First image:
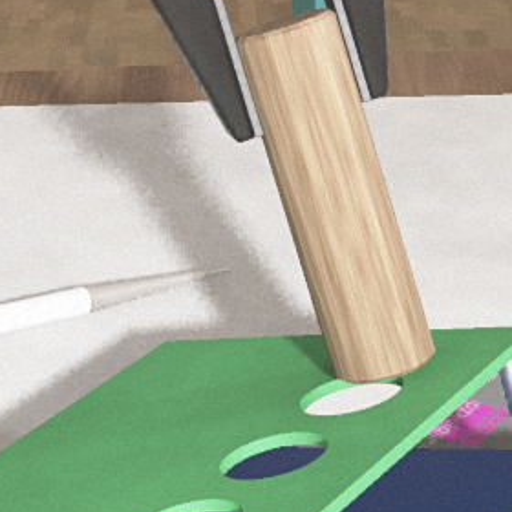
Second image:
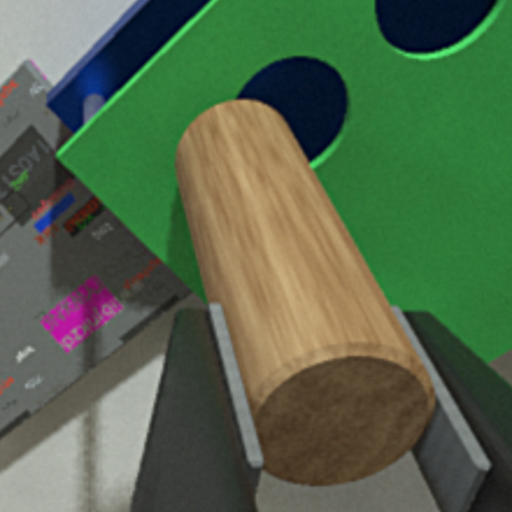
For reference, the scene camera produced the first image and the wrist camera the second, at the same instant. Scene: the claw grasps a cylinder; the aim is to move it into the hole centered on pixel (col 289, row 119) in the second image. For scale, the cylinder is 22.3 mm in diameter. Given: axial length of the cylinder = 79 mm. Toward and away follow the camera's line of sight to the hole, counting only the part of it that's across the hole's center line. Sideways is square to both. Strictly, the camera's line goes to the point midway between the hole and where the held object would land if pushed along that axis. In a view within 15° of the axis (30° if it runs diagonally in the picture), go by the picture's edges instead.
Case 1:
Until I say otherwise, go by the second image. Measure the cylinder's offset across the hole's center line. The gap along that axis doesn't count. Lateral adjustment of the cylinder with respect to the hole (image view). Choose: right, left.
Right

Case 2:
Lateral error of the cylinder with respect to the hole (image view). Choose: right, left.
Left
